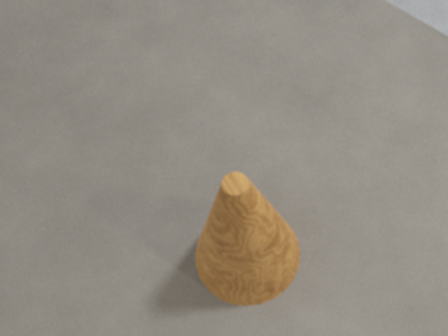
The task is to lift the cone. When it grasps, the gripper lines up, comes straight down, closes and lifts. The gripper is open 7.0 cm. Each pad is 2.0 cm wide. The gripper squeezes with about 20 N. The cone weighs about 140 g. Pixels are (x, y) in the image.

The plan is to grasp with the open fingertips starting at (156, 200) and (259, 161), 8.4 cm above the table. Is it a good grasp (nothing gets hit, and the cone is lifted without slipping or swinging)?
No
